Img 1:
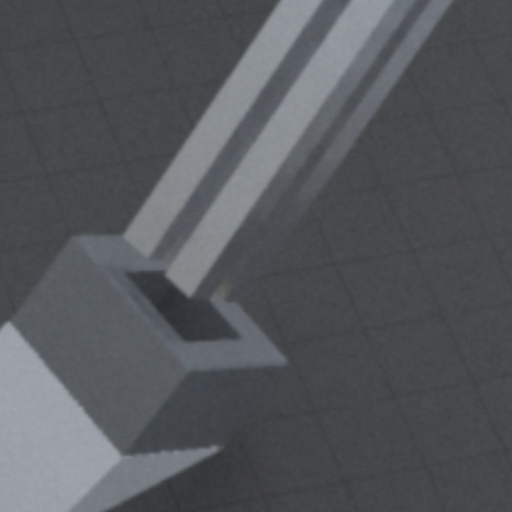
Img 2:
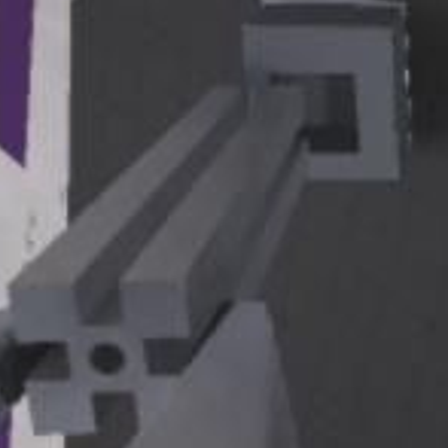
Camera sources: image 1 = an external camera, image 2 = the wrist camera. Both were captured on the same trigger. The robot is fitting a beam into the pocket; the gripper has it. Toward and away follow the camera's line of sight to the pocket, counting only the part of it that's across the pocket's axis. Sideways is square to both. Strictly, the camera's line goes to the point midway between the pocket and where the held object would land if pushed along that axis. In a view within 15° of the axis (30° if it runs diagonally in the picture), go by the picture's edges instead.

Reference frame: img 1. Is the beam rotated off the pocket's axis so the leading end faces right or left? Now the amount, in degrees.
right, 3°
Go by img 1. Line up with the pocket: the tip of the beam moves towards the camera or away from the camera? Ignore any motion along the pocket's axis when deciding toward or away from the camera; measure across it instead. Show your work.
Img 1: leading end at [182, 270], pocket at [183, 305]
Img 2: leading end at [263, 128], pocket at [315, 114]
Let g be the gap along the axis, d the offset away from img 1's camera, and s the offset to the right in img 1
s ≈ -4.4 mm
In img 1 it looks 5.5 mm out along the axis: 0.91 g + 0.41 d = 5.5
In img 2 it looks 9.4 mm out along the axis: 0.38 g - 0.81 d + 0.44 s = 9.4
Solving: g = 10.2 mm, d = -9.2 mm
Final answer: away
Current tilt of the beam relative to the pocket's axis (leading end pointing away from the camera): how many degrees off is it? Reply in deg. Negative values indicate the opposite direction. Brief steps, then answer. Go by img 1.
Leading end at [182, 270]
50 mm back along its center line: [324, 62]
If it were straight, that would be at [328, 78]
The difference has a component of 12.8 px away from the camera
At about 1.8 px/mm, that's 12.8 / 1.8 = 7.1 mm
Its rear end leans asin(7.1 / 50) = 8° that way, so its leading end points towards the camera
Final answer: -8
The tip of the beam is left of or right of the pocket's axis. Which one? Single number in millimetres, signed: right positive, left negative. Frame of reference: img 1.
-4.4
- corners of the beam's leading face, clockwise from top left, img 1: [122, 236], [176, 243], [242, 303], [189, 297]
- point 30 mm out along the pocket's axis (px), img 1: [268, 195]
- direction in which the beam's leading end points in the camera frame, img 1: [-0.52, 0.77, 0.37]
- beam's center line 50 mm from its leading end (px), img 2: [221, 189]
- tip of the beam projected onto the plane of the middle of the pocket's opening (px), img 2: [273, 114]
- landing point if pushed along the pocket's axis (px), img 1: [154, 307]
